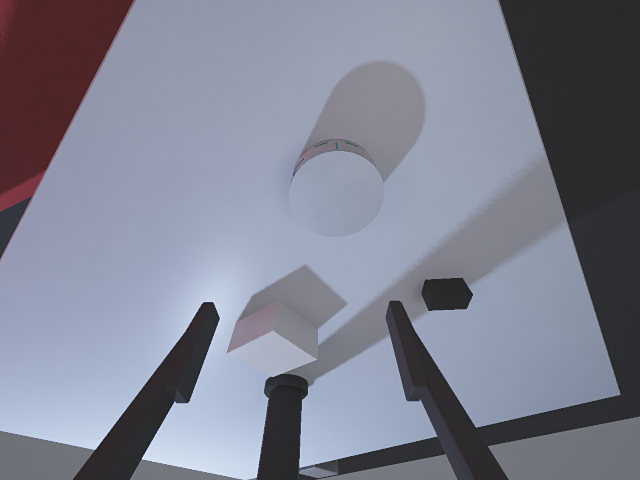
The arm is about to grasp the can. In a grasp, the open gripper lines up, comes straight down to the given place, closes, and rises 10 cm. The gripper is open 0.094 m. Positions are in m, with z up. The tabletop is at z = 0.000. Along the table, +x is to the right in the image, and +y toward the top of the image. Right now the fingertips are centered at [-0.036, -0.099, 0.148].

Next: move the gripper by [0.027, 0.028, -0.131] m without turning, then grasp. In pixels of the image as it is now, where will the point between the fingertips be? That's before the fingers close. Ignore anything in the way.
[338, 170]

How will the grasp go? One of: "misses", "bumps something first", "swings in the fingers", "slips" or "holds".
holds
